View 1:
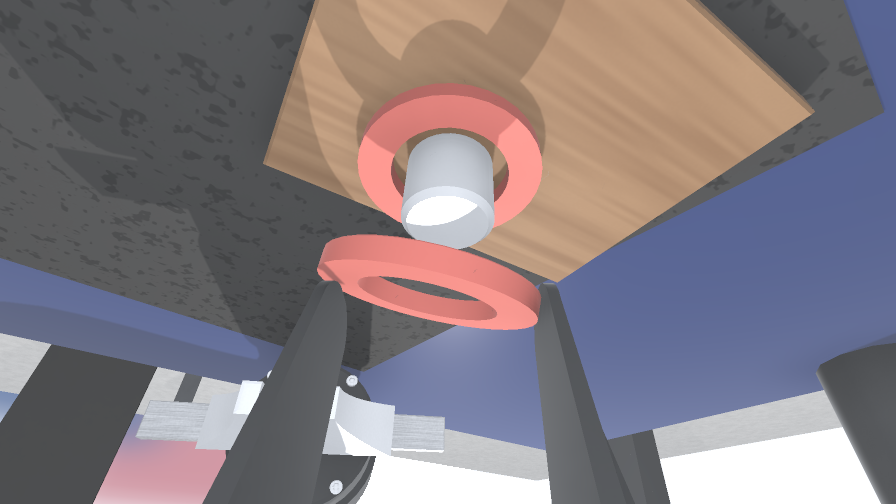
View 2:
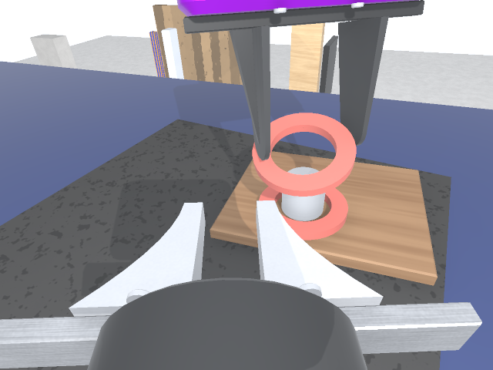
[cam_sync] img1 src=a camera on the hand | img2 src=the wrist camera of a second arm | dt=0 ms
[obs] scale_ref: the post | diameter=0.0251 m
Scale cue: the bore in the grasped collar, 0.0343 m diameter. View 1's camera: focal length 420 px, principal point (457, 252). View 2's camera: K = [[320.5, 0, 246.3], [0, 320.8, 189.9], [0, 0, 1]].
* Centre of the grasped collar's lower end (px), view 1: (432, 279)
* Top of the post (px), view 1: (447, 225)
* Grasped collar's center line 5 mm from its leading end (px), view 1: (427, 298)
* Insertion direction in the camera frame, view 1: [0.02, -0.80, 0.60]
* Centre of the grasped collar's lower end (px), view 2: (302, 155)
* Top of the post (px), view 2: (304, 177)
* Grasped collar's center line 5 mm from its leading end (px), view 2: (302, 148)
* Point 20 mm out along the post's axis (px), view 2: (307, 146)
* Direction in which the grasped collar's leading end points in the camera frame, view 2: [0.15, 0.56, 0.82]
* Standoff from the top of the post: 16.0 mm
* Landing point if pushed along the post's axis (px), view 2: (300, 179)
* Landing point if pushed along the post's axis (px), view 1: (436, 229)
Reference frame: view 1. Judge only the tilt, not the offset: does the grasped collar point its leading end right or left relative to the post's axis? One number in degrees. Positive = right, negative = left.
10
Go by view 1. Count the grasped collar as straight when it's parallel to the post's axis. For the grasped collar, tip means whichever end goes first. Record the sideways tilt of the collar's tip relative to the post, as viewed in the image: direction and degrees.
Right, 10°
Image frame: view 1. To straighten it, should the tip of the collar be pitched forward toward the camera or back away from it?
The tip should be pitched back away from the camera.
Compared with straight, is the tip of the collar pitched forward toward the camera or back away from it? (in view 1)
The tip is pitched forward toward the camera.
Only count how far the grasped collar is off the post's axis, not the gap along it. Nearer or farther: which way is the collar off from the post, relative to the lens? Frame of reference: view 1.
Farther
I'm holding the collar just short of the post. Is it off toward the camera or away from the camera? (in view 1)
It's off away from the camera.
